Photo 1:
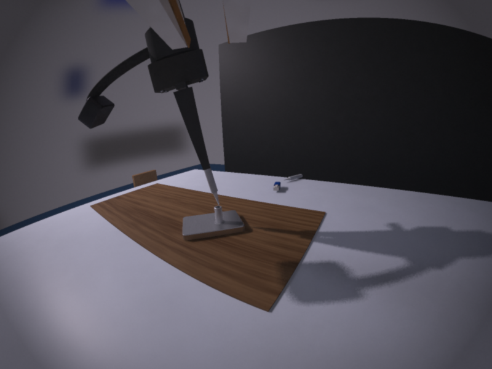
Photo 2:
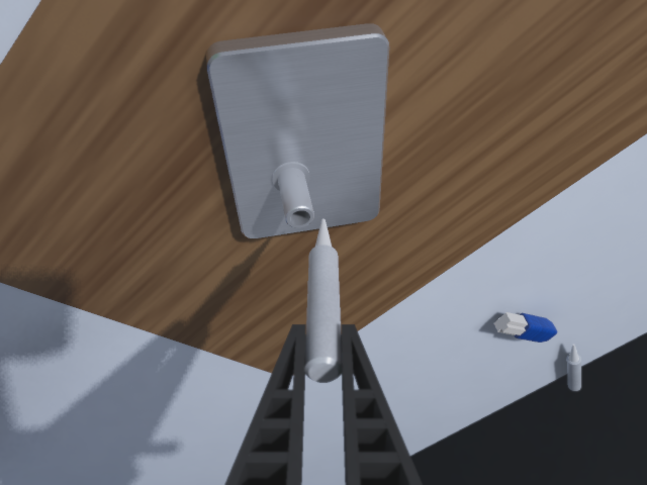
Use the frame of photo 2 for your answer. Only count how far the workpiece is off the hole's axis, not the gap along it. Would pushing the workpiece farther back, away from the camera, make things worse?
Yes
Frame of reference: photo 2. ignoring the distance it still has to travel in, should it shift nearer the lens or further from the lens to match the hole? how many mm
nearer the lens, 4 mm
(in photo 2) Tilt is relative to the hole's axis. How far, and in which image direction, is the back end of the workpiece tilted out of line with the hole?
8° to the left
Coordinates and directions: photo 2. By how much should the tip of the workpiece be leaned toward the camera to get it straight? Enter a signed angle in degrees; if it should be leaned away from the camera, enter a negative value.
14°
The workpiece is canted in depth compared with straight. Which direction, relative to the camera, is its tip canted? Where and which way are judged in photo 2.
Away from the camera
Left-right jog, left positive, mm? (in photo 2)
8 mm
